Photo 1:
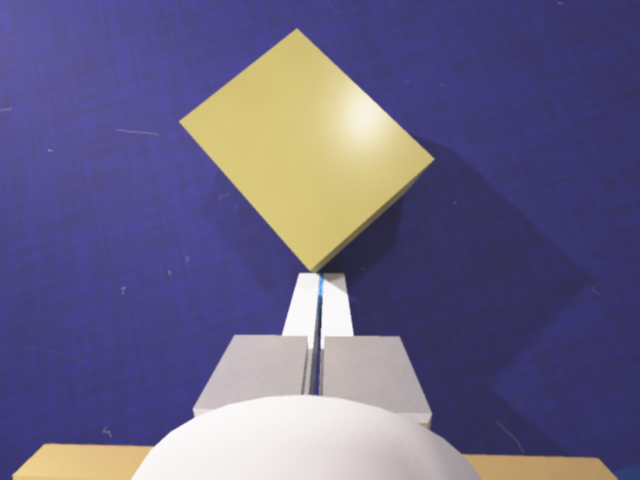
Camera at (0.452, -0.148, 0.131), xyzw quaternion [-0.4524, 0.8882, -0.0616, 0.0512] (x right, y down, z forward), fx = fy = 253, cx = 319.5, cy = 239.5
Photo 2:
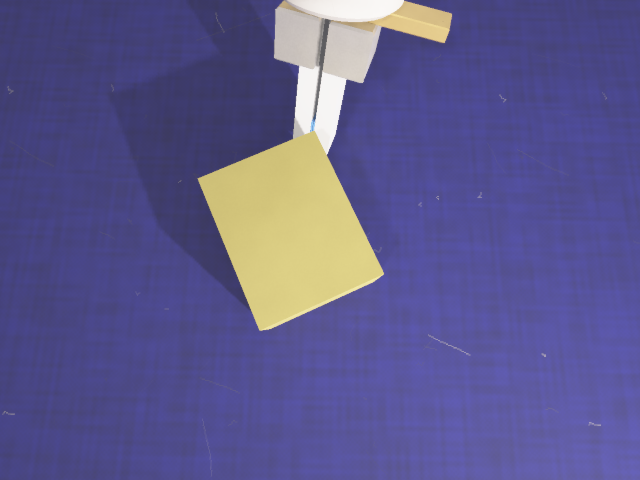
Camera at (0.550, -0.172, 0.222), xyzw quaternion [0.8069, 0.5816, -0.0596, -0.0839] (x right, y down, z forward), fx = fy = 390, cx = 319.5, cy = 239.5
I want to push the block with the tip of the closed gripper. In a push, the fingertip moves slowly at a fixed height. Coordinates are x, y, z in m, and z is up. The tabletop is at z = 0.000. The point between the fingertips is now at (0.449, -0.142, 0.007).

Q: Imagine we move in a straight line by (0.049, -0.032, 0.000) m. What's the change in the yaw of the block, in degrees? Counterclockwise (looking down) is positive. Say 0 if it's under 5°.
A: 0

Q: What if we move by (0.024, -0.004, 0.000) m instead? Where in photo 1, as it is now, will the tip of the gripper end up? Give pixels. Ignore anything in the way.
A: (301, 247)

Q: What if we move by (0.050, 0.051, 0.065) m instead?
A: (22, 261)
